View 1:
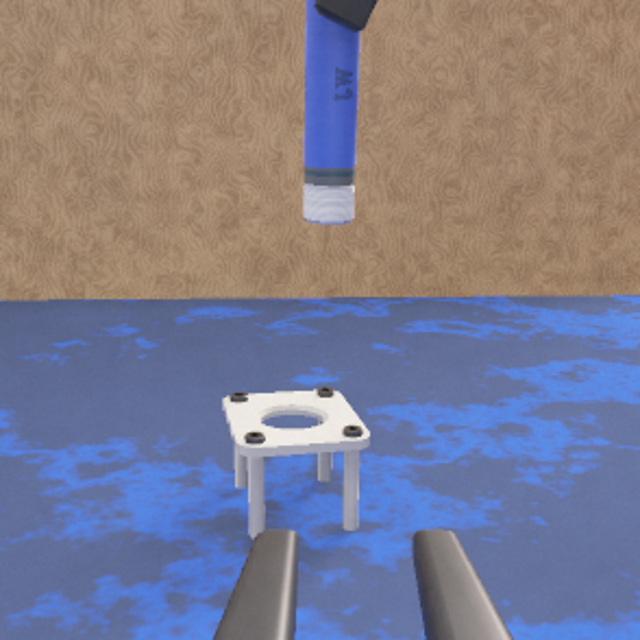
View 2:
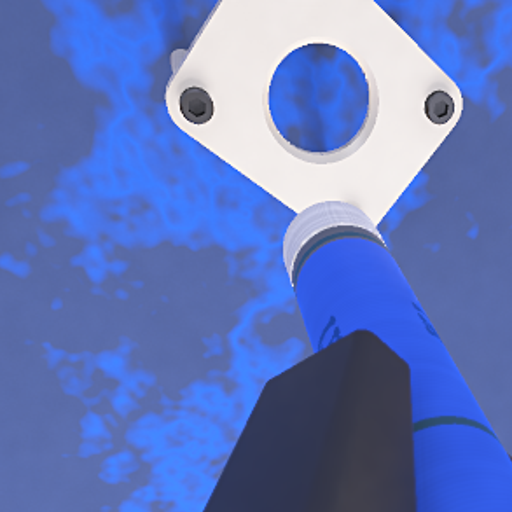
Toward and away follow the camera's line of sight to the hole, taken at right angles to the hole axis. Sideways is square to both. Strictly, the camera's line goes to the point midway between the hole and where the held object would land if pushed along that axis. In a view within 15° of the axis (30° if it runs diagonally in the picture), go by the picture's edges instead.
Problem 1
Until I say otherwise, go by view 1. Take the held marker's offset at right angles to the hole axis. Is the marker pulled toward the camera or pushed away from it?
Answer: pulled

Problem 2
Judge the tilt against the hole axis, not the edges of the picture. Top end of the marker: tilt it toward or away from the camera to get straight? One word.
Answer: away

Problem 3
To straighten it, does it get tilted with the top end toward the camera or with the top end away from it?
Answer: Top away

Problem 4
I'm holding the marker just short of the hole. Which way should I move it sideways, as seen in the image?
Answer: Left.

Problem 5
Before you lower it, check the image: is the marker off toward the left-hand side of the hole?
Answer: No

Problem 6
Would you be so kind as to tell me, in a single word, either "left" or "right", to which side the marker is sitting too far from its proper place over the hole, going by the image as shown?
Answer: right
